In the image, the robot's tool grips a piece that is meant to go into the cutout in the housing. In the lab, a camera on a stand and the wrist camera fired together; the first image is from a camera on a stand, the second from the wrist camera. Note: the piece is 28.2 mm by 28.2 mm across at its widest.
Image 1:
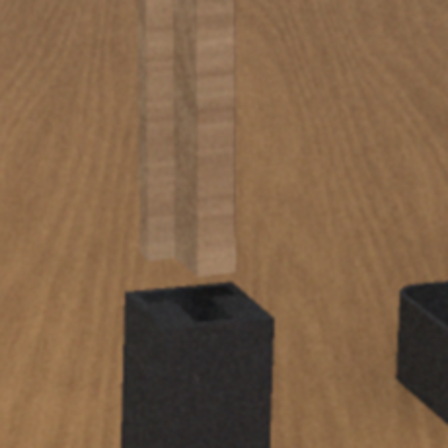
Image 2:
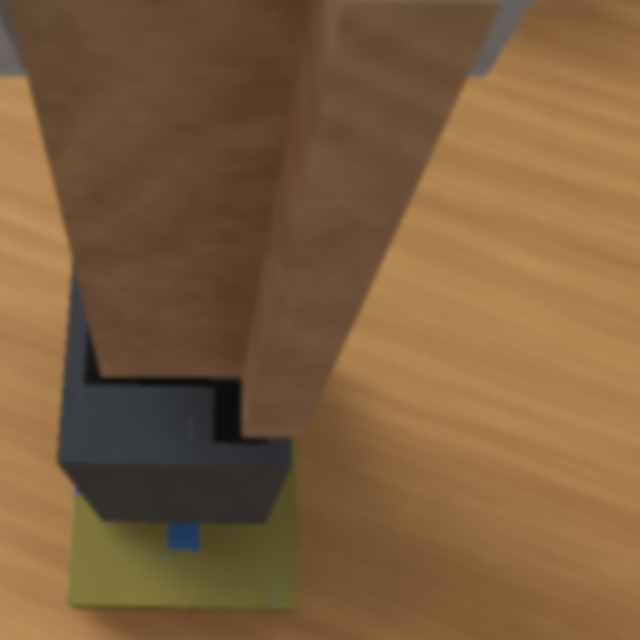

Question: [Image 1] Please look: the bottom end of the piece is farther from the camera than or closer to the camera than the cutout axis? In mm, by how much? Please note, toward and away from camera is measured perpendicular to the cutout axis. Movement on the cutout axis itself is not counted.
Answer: 3.9 mm farther

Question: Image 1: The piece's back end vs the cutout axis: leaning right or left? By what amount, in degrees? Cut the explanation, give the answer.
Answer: 2° left

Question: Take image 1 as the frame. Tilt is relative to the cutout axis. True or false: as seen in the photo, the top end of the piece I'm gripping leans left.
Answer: True

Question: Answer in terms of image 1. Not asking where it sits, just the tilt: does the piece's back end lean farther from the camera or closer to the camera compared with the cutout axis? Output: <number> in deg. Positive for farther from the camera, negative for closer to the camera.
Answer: 0

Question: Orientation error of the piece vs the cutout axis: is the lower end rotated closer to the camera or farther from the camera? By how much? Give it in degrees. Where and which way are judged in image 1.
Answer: 0°
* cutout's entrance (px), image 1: [198, 304]
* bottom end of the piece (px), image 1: [199, 260]
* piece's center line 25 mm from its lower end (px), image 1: [199, 178]
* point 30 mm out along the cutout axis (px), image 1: [201, 206]
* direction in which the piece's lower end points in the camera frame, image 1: [0.00, 0.99, 0.11]
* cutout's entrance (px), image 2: [177, 347]
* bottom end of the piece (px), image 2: [201, 337]
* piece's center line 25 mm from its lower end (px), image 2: [204, 280]
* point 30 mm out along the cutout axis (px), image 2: [172, 291]
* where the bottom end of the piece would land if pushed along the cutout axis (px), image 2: [201, 357]
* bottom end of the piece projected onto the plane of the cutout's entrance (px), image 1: [198, 300]

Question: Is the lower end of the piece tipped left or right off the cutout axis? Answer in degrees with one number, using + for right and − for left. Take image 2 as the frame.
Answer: -1
